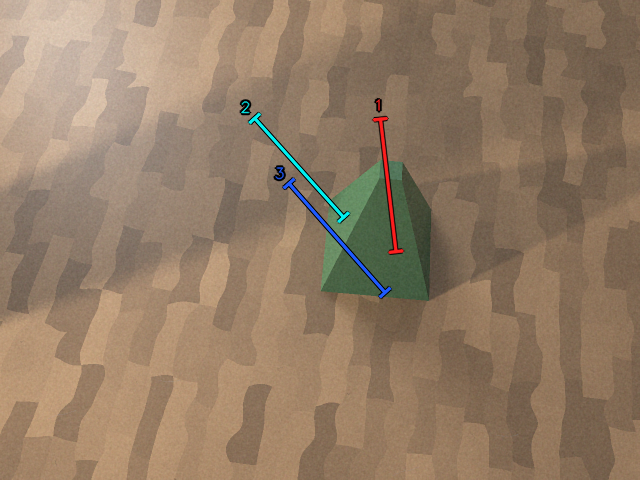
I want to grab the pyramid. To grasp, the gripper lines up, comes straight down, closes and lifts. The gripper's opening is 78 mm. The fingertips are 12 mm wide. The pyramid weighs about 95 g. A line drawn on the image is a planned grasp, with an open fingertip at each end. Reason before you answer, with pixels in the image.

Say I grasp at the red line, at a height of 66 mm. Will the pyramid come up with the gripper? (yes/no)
Open fingertips: [380, 119] and [395, 251]
Way in: clear.
The fingers overlap it by 10 mm from their tips.
Width at the pads: 17 mm
Once gripped, the pads press on it about 20° from head-on.
Weight: about 95 g
Center of mass: [381, 227], 1 mm horizontally from the middle of where it's gripped
The pads can hold that.
Answer: yes
